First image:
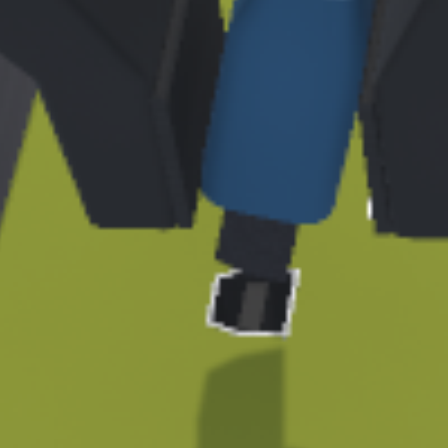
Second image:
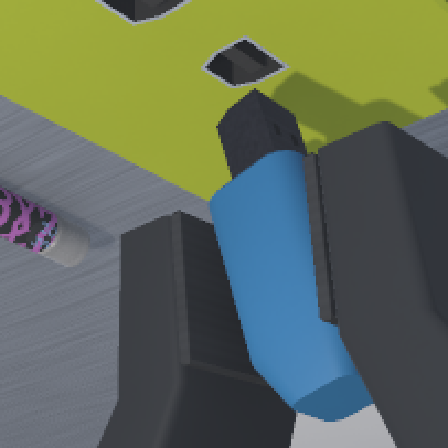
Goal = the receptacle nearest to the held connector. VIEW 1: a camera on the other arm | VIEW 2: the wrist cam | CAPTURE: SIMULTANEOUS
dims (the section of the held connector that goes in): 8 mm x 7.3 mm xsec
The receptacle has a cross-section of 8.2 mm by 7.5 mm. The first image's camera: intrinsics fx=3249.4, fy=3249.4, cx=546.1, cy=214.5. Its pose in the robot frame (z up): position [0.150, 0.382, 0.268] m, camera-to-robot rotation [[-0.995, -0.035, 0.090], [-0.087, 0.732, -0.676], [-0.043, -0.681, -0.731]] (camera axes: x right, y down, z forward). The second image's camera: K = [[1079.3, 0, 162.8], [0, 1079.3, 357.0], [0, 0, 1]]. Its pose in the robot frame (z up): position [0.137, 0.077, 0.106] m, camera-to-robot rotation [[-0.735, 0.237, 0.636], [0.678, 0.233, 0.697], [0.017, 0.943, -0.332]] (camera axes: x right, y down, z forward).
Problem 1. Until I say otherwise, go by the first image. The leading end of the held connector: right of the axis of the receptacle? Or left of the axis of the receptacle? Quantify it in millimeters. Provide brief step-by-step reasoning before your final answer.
Tip at (254, 246), receptacle at (252, 301)
Gap along the axis ≈ 8.1 mm
Pushed straight in, it lands at (263, 301)
Its miss has a component of 11.2 px right
Scale that way ≈ 10.02 px/mm
Offset = 11.2 / 10.02 = 1.1 mm
Final answer: 1.1 mm right

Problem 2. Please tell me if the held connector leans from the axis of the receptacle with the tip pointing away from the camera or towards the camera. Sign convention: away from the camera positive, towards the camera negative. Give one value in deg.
4

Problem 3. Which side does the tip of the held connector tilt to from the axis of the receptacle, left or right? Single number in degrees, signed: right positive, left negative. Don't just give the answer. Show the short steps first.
Tip at (254, 246)
30 mm back along its center line: (300, 36)
If it were straight, that would be at (219, 26)
The difference has a component of 77.8 px right
At about 10.94 px/mm, that's 77.8 / 10.94 = 7.1 mm
Its tail end leans asin(7.1 / 30) = 14° that way, so its tip points left
Final answer: -14
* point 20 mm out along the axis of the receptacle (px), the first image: (229, 163)
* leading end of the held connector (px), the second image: (252, 117)
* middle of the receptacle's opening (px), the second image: (242, 65)
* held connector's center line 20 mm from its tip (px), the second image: (293, 246)
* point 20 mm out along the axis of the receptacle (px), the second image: (248, 205)
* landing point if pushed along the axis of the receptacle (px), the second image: (249, 61)

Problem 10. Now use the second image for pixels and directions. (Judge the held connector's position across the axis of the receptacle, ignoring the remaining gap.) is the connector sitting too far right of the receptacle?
yes

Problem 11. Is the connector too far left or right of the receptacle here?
right
